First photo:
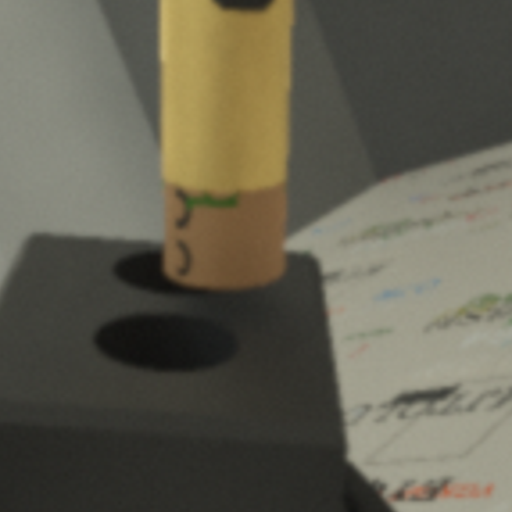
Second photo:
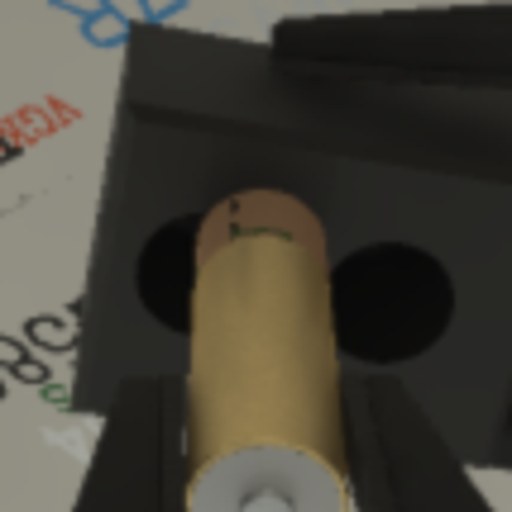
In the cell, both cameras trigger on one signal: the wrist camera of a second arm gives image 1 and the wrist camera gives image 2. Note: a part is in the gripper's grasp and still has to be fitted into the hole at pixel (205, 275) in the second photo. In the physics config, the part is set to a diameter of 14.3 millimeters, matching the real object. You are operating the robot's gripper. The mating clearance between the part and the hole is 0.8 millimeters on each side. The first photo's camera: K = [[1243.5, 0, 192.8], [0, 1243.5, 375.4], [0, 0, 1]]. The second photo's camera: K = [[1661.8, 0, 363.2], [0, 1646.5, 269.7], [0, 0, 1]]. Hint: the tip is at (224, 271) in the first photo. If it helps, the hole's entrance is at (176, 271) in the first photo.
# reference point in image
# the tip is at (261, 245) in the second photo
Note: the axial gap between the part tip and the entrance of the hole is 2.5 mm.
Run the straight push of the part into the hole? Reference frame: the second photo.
Not yet. Swing the part's tail end 3° to the right and 3° nearer to the camera, pivoting on its tip. Shift the part 7 mm to the left and 4 mm further from the camera. Then slide it straight in.

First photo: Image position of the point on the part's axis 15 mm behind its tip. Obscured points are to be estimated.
(225, 147)

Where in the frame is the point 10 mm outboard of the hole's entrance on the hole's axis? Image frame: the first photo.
(181, 194)

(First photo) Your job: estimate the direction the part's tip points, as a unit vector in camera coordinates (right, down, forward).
[0.00, 0.92, 0.40]

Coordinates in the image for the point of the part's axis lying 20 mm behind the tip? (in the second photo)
(263, 334)

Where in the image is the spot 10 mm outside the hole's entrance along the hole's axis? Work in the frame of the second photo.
(207, 313)

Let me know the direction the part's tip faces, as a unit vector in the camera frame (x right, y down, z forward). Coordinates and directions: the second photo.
[-0.06, -0.47, 0.88]

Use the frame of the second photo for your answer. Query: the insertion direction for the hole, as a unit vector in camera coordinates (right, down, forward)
[-0.11, -0.41, 0.90]

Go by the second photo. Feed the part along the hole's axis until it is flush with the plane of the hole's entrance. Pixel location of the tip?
(260, 237)

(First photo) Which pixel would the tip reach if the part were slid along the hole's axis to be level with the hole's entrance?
(222, 290)
